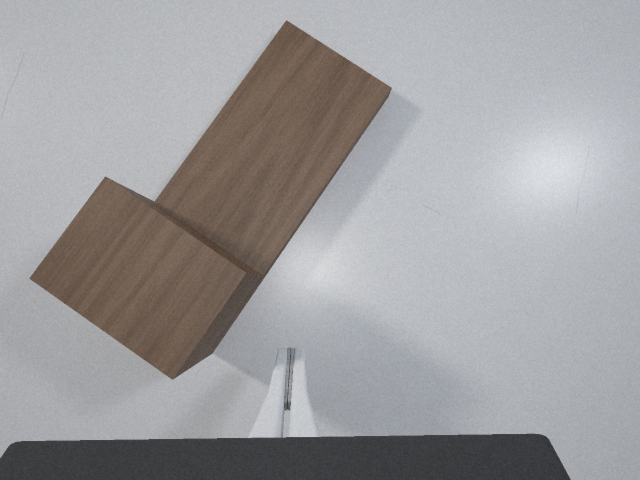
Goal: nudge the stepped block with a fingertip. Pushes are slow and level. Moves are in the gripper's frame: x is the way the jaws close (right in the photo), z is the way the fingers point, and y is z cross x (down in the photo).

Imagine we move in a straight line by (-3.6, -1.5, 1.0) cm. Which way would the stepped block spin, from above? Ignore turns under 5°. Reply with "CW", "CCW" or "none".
CW

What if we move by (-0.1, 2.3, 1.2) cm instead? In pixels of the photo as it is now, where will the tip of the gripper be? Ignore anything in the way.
(291, 371)

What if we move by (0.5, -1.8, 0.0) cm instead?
(302, 313)

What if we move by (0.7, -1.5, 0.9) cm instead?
(310, 303)

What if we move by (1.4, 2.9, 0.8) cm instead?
(327, 390)

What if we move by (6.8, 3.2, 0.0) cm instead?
(459, 406)

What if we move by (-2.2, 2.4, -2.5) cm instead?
(228, 453)
